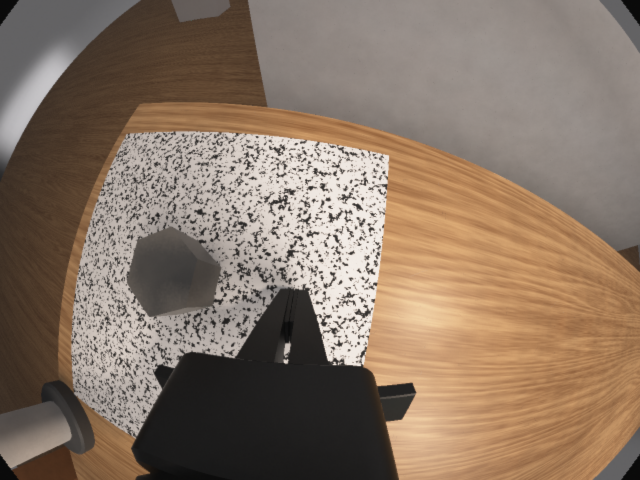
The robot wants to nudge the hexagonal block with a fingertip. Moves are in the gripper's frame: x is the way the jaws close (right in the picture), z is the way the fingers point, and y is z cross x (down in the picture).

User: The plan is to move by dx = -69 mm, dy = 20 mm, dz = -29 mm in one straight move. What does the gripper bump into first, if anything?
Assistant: Nothing

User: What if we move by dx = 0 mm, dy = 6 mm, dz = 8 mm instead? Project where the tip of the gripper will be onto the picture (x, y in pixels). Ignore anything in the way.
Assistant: (295, 299)
